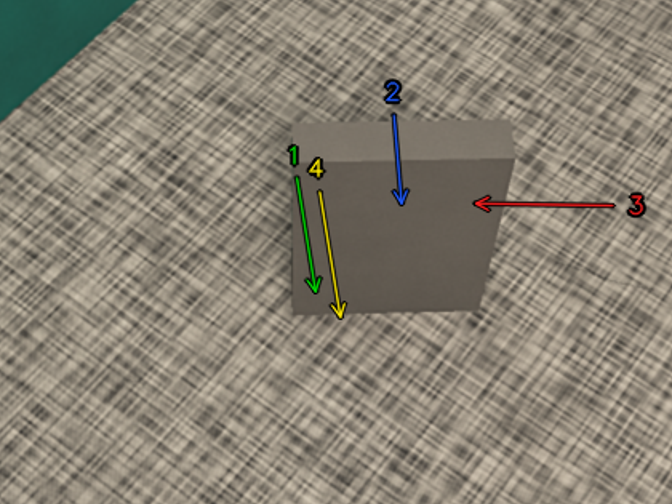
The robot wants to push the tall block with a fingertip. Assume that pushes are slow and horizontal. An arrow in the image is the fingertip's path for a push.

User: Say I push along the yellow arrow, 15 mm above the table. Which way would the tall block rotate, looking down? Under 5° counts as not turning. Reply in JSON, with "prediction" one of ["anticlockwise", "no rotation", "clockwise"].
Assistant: {"prediction": "anticlockwise"}
